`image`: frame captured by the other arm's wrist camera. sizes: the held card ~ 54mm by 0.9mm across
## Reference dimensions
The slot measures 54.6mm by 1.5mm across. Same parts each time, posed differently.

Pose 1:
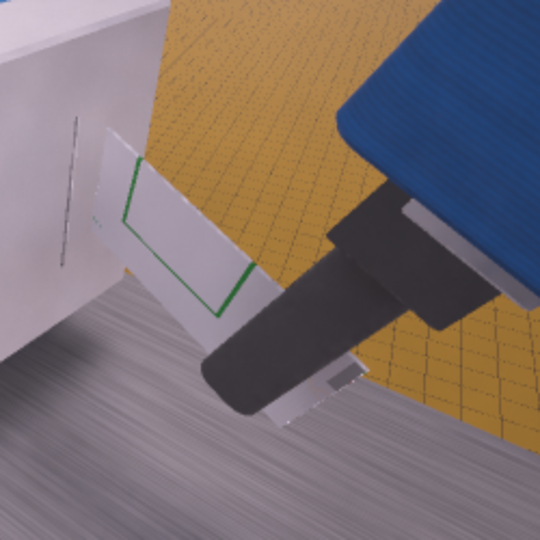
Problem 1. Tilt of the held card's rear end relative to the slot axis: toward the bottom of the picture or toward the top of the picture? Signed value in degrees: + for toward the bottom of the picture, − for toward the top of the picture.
19
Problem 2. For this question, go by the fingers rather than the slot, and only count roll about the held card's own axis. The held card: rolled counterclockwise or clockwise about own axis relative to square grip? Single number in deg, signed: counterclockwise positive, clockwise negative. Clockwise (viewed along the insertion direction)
26
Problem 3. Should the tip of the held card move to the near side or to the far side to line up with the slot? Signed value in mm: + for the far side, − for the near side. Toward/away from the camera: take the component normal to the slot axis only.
1
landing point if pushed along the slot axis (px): [78, 175]
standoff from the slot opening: 8 mm

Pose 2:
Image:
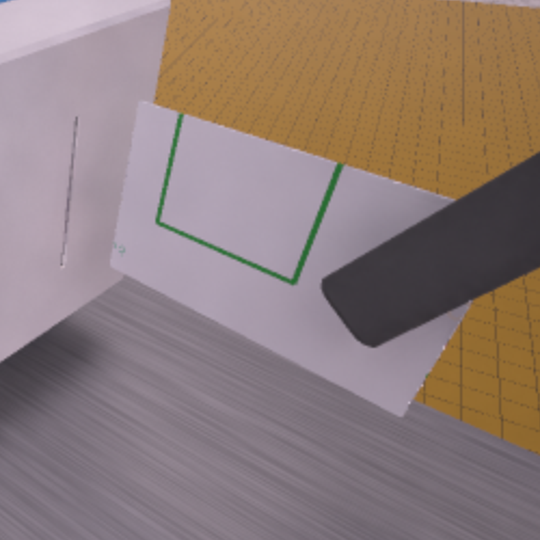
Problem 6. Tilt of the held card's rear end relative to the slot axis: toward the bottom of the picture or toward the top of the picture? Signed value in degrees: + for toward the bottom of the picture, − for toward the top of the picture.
0
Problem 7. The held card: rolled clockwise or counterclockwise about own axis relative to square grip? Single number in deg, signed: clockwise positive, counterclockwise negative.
-21
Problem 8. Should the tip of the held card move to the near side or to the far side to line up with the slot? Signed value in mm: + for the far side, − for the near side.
6
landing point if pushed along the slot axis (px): [73, 168]
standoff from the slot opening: 19 mm

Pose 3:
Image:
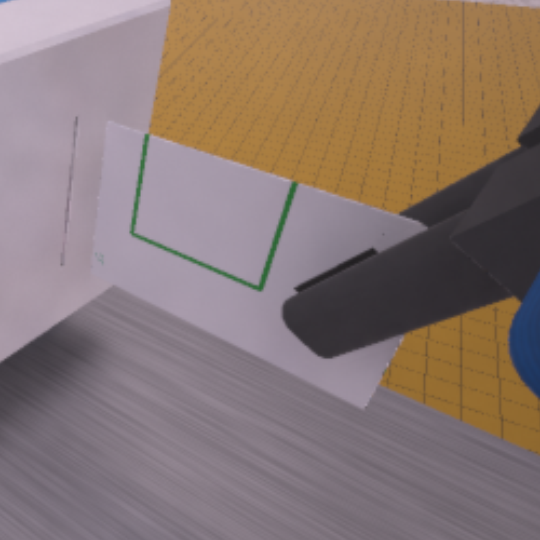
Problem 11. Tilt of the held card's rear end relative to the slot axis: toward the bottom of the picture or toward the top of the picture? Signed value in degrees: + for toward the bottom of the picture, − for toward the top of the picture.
-1
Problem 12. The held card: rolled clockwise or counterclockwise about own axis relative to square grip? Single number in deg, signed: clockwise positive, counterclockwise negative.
12
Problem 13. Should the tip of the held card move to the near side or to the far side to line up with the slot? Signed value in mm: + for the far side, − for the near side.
2
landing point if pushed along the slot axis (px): [70, 190]
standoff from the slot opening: 11 mm
